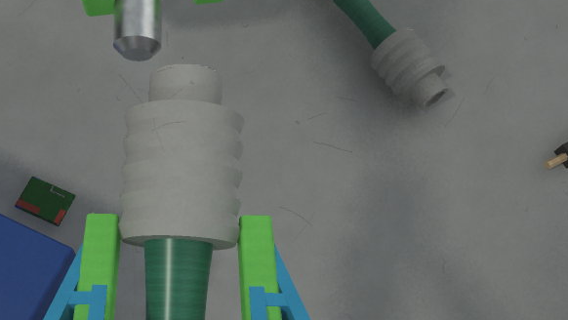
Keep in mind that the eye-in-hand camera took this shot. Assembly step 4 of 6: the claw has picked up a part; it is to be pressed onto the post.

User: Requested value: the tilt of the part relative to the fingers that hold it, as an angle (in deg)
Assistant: 31°
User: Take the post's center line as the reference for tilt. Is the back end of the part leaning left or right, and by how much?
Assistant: Left, 2°
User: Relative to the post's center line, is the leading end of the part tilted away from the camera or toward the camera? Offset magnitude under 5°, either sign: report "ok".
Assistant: ok
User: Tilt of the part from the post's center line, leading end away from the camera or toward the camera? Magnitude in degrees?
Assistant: 0°
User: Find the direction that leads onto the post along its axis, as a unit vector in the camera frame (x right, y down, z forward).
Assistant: [0.01, -0.99, 0.11]
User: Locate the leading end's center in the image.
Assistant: (186, 77)
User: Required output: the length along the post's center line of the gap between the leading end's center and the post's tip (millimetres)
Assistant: 2.5 mm
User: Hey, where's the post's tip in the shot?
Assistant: (137, 55)
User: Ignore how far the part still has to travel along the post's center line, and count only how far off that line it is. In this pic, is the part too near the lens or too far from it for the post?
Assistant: Too far
